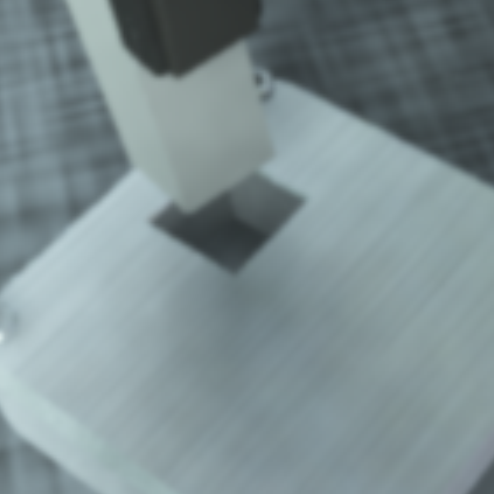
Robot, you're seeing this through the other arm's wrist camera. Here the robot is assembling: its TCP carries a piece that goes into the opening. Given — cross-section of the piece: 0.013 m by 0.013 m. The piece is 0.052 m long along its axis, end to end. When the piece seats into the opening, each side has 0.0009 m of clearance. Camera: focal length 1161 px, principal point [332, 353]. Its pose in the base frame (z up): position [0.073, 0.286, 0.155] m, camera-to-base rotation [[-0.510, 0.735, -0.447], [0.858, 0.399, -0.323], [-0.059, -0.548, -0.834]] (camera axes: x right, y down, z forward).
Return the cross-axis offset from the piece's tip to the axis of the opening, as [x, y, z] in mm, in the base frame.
[-2.2, 0.4, 0.0]
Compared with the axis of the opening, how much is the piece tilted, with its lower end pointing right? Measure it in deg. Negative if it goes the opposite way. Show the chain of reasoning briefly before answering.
Lower end at [202, 160]
10 mm back along its center line: [181, 96]
If it were straight, that would be at [189, 101]
The difference has a component of 7.2 px left
At about 8.68 px/mm, that's 7.2 / 8.68 = 0.8 mm
Its back end leans asin(0.8 / 10) = 5° that way, so its lower end points right
So: 5
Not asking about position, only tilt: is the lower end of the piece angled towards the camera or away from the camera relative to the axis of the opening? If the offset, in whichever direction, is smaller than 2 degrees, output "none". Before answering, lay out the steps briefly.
Lower end at [202, 160]
10 mm back along its center line: [181, 96]
If it were straight, that would be at [189, 101]
The difference has a component of 6.6 px away from the camera
At about 6.09 px/mm, that's 6.6 / 6.09 = 1.1 mm
Its back end leans asin(1.1 / 10) = 6° that way, so its lower end points towards the camera
So: towards
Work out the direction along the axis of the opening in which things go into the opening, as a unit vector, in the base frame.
[0.00, 0.00, -1.00]
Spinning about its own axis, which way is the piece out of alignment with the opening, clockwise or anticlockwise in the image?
It's out clockwise.
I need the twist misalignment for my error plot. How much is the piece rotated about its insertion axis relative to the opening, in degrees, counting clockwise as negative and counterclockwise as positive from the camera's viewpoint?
-13°
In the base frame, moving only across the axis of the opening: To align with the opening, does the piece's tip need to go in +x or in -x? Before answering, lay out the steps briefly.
Move right ≈ 1.8 mm, along [-0.68, 0.73, 0.00]
Move away from the camera ≈ 1.4 mm, along [-0.73, -0.68, 0.00]
x: 1.8 × -0.68 + 1.4 × -0.73 = -2.2 mm
So: -x
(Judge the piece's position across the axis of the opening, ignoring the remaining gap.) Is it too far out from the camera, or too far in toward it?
Too far in toward the camera, 1.4 mm.
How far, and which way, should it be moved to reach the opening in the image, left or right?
1.8 mm right
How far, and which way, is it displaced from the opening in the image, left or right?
1.8 mm left
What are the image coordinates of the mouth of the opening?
[227, 209]
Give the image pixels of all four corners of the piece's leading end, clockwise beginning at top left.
[131, 163], [216, 110], [275, 157], [188, 214]
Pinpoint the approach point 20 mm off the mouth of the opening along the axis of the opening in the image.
[204, 98]
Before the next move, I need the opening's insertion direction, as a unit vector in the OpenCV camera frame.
[0.06, 0.55, 0.83]
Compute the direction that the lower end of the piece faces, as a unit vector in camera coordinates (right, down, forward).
[0.16, 0.61, 0.77]
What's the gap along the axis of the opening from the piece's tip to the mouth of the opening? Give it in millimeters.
11.3 mm
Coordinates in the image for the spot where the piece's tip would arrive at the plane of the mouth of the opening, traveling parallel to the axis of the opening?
[216, 220]
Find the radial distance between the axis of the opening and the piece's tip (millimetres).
2.3 mm
